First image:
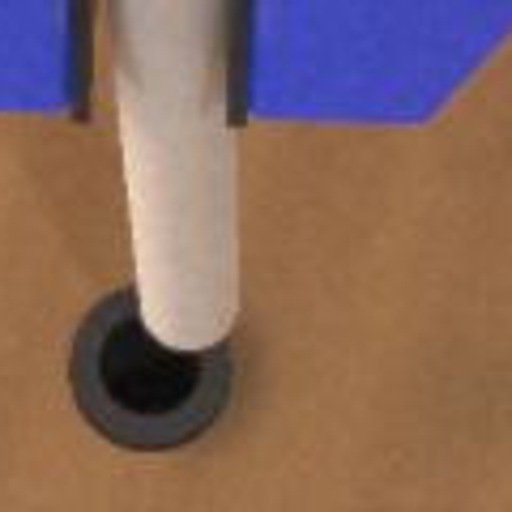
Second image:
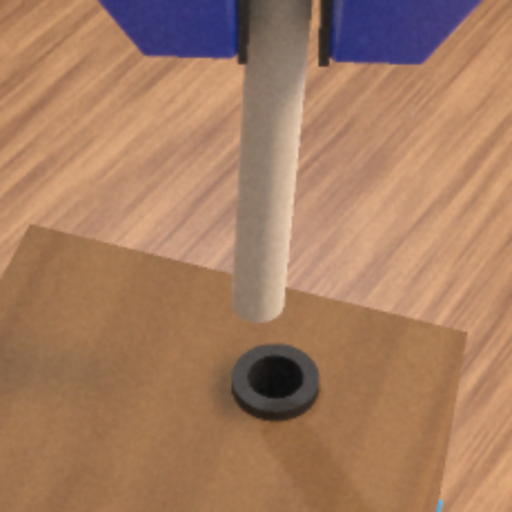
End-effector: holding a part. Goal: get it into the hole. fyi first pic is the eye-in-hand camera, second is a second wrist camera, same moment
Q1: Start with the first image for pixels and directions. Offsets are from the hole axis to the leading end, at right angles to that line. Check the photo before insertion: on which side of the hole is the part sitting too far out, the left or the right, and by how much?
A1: The right, 1.7 mm

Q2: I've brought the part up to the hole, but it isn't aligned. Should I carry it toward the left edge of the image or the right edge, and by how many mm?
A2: The left edge, 1.7 mm

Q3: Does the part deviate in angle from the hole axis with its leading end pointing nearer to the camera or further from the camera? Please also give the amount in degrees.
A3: 1 deg nearer

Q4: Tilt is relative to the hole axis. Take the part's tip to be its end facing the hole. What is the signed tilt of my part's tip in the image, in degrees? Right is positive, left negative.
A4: 2°

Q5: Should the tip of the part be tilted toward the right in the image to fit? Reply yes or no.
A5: no
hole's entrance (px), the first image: (150, 363)
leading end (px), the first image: (189, 301)
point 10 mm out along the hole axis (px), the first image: (152, 300)
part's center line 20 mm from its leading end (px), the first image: (178, 132)
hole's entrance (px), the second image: (275, 377)
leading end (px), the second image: (257, 302)
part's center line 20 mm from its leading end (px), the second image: (270, 123)
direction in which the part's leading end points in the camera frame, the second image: [-0.07, 0.50, 0.87]
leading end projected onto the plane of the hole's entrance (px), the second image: (256, 377)
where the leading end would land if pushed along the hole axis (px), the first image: (186, 363)

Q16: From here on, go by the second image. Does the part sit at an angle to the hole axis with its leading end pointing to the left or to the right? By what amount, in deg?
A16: 2 deg left
